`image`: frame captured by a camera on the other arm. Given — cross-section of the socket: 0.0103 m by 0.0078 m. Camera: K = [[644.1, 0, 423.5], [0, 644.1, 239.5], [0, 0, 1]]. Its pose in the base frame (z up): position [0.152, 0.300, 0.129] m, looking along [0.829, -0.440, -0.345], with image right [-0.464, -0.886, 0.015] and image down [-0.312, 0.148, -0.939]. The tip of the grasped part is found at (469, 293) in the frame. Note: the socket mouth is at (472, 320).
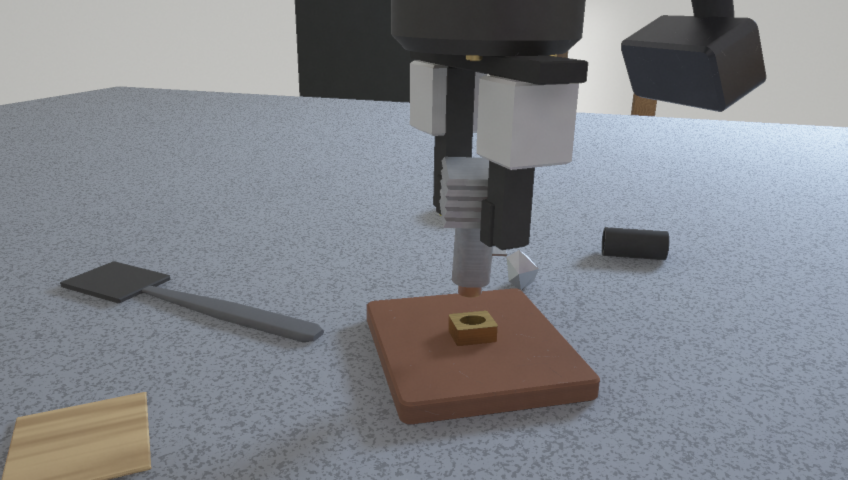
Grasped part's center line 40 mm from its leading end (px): (478, 194)
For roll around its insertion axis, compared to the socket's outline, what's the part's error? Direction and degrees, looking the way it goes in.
Clockwise 11°
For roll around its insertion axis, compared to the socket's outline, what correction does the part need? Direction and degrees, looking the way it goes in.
Counterclockwise 11°
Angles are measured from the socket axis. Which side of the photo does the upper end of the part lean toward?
The right.
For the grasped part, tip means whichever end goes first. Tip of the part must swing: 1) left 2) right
2
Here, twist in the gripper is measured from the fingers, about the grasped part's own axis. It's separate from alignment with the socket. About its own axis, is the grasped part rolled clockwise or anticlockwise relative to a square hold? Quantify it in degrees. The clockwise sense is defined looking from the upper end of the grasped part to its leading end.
Clockwise, 22°
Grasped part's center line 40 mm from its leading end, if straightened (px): (474, 190)
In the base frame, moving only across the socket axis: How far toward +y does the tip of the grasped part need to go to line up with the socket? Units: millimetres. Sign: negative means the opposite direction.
-1.8
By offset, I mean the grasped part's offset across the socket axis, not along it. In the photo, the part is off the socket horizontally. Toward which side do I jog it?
The right side
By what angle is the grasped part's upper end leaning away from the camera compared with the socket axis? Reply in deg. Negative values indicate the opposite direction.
-6
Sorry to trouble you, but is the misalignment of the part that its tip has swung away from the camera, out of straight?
Yes
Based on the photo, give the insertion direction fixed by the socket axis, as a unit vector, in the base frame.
[0.00, 0.00, -1.00]
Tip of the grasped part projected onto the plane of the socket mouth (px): (468, 320)
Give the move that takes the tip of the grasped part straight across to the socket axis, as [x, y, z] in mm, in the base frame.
[-0.4, -1.8, 0.0]
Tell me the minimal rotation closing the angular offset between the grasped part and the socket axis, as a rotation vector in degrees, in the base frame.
[2, 7, 0]
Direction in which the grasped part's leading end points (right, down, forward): [-0.04, 0.89, 0.45]
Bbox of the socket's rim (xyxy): [459, 315, 486, 324]
